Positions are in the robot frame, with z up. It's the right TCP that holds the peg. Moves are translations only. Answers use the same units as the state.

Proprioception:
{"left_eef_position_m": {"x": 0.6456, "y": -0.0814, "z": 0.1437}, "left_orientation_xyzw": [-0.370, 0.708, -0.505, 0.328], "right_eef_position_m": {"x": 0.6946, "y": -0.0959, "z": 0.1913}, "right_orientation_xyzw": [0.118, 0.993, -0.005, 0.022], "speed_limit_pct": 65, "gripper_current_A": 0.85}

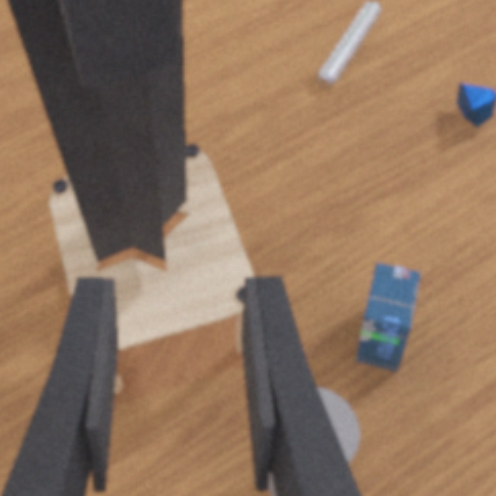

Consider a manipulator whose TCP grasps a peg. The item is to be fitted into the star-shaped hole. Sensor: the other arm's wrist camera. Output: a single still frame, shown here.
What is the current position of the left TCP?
{"x": 0.6456, "y": -0.0814, "z": 0.1437}
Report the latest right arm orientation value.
[0.118, 0.993, -0.005, 0.022]
